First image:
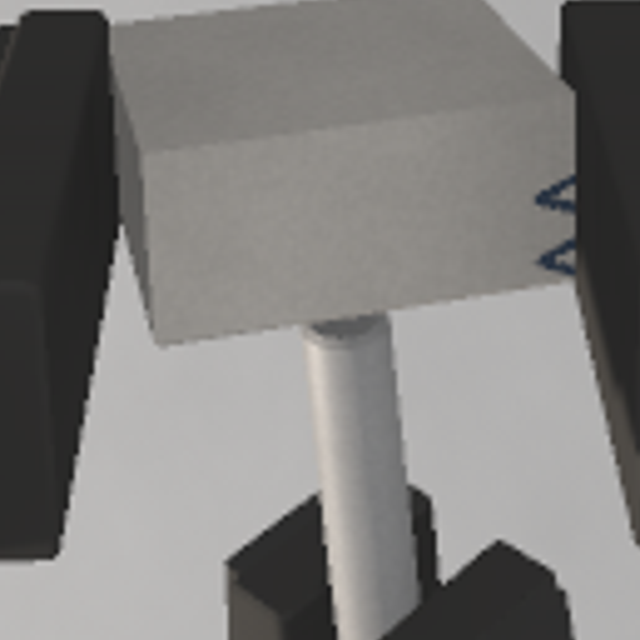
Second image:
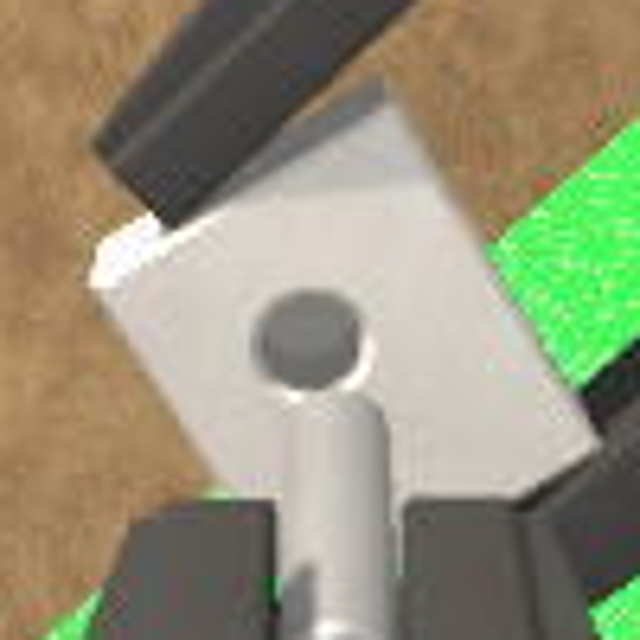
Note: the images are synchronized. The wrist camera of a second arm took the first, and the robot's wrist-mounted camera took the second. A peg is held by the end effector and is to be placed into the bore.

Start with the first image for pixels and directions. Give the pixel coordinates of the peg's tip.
(344, 315)
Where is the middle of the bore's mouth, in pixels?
(288, 233)
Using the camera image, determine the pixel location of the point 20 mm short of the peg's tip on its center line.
(365, 506)
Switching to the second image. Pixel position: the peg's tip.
(337, 431)
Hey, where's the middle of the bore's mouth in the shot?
(311, 346)
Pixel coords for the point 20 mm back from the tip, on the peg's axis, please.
(339, 547)
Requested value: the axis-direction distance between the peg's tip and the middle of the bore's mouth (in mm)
9 mm
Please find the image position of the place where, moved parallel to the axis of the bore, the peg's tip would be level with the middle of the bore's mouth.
(333, 398)
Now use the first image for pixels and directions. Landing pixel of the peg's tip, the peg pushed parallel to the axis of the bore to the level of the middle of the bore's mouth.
(339, 221)
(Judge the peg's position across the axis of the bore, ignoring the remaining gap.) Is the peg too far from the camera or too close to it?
Too far from the camera, by 2 mm.
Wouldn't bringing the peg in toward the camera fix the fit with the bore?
Yes
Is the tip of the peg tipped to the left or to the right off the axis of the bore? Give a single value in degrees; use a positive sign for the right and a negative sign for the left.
-3.3
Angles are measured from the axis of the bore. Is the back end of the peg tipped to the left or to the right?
right
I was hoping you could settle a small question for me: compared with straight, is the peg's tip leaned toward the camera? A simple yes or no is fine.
Yes
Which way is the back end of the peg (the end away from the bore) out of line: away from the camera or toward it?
Away from the camera
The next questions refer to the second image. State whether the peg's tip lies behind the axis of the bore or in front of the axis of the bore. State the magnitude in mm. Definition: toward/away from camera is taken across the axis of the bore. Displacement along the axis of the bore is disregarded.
Behind, 5 mm
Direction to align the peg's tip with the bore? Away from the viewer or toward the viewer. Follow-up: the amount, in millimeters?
Toward, 5 mm
